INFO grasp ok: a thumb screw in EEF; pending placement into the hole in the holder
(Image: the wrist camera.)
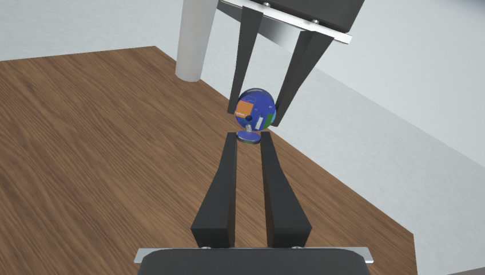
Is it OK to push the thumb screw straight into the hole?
No. Tilt the thumb screw's back end 3° left, pivoting on its leading end. Move the thumb screw 0.24 cm to the near side. Then guide it straight in.
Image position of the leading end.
(248, 127)
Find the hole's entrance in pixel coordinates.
(248, 118)
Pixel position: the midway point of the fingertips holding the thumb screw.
(248, 138)
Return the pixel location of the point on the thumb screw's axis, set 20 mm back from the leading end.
(248, 139)
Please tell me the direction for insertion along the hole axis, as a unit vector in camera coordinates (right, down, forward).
[0.07, -0.52, 0.85]
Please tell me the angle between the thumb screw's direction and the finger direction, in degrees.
8°
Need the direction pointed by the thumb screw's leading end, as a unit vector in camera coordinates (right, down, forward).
[0.02, -0.52, 0.85]
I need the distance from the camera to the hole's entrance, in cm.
16.9 cm
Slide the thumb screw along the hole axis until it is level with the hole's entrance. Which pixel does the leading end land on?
(248, 121)
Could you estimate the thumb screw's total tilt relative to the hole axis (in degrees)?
3°
